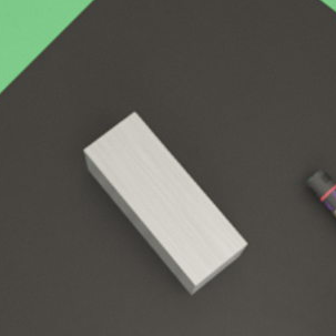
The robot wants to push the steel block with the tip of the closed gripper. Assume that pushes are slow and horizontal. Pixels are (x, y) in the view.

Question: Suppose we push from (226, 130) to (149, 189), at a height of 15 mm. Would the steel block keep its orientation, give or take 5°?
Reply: No
